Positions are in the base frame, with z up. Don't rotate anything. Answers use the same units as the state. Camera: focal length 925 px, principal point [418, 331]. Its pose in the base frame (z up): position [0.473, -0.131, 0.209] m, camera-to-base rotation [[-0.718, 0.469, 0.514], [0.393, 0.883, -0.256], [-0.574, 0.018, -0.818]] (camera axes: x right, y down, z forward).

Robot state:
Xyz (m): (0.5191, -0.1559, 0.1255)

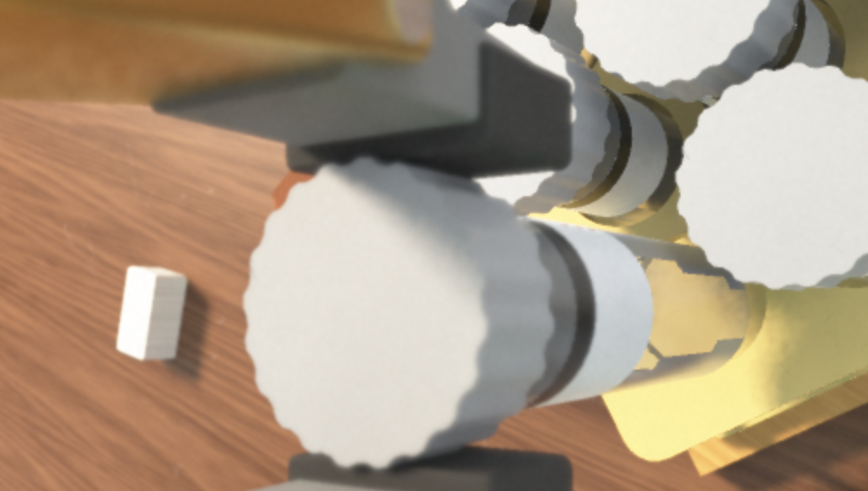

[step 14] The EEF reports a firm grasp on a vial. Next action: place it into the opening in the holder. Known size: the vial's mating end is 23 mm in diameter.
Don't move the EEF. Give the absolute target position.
(0.5191, -0.1559, 0.1255)
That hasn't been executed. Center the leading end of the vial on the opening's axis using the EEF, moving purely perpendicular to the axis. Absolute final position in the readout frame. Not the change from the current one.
(0.5215, -0.1595, 0.1255)
